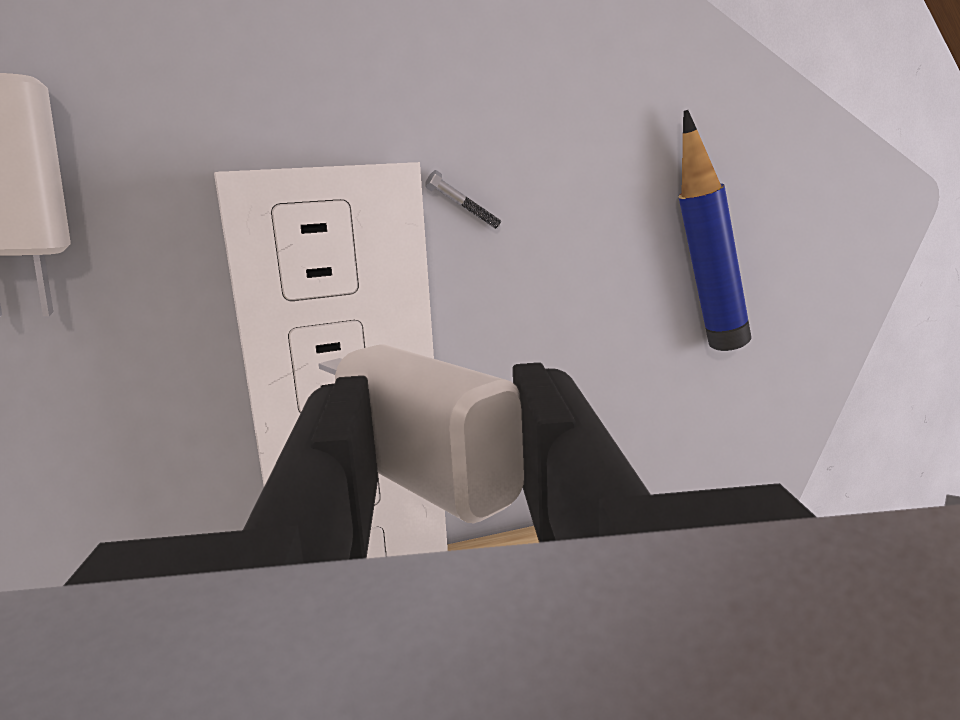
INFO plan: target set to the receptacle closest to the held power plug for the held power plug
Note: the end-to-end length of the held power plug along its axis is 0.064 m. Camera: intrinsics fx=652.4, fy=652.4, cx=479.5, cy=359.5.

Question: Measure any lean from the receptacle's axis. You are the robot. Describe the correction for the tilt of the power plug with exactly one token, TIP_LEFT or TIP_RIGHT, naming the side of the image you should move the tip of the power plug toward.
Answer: TIP_RIGHT

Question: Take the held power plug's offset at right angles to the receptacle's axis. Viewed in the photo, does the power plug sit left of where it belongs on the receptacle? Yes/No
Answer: Yes

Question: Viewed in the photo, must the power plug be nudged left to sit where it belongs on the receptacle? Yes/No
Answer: No

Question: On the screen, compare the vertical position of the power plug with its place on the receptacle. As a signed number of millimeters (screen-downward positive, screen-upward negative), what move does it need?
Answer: +2 mm

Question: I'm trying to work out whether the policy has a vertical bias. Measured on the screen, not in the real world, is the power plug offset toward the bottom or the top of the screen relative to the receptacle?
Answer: Top
